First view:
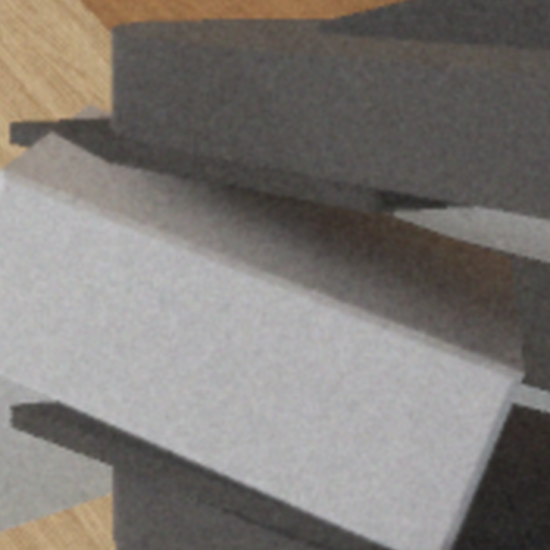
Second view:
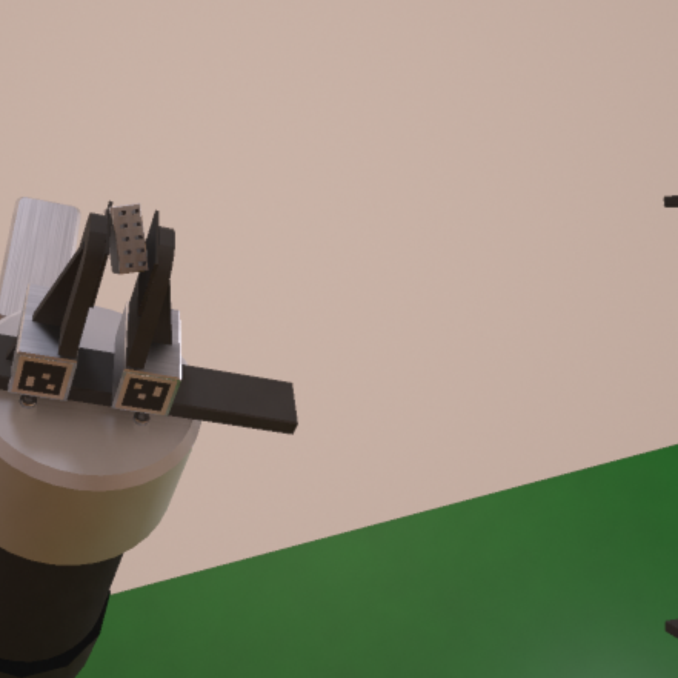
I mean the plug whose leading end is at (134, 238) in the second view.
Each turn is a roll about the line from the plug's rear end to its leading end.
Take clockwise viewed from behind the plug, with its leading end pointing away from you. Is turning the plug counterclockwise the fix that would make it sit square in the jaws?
Yes
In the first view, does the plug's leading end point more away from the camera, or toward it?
Away
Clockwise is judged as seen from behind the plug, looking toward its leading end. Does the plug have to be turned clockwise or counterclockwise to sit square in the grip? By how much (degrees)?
Counterclockwise, 19 degrees
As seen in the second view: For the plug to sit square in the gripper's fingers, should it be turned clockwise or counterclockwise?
Clockwise
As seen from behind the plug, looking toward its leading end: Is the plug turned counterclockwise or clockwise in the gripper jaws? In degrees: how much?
Clockwise, 19 degrees
